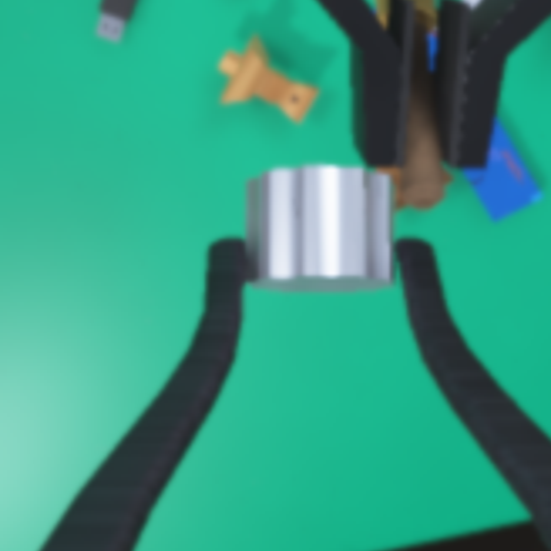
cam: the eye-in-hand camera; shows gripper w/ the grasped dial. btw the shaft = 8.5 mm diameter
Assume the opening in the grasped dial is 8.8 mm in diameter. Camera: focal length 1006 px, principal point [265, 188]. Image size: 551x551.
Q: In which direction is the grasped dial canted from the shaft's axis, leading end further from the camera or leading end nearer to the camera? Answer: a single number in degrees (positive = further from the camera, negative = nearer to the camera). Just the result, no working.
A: -19

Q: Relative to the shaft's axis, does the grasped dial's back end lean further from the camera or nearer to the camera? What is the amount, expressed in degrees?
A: further, 19°

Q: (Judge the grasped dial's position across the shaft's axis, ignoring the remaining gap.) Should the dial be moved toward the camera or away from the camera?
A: away from the camera

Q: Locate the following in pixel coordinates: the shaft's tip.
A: [424, 204]

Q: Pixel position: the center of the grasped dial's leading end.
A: [320, 183]

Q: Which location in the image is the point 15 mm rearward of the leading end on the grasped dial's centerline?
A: [320, 272]

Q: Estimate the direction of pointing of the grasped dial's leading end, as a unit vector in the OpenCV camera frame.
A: [0.00, -0.98, 0.21]

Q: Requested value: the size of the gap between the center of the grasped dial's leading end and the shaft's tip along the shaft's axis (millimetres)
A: 8 mm

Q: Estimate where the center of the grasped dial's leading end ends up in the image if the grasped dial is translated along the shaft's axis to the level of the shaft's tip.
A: [318, 143]
